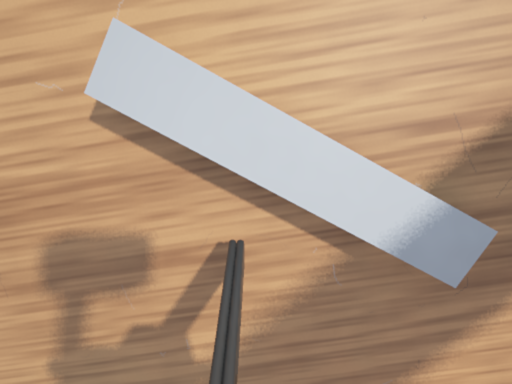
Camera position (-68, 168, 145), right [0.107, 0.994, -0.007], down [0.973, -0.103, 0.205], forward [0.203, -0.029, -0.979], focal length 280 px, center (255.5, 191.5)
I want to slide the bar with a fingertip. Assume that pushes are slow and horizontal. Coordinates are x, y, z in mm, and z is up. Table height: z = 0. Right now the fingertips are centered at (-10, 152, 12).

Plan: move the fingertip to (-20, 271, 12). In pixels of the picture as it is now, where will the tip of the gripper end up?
(477, 210)

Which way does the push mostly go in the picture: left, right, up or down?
right

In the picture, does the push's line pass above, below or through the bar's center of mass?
Below it

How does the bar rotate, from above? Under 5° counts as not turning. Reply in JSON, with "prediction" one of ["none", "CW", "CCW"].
{"prediction": "CCW"}

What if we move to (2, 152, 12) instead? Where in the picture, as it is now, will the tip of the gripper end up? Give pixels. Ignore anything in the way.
(239, 273)

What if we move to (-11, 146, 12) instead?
(225, 252)
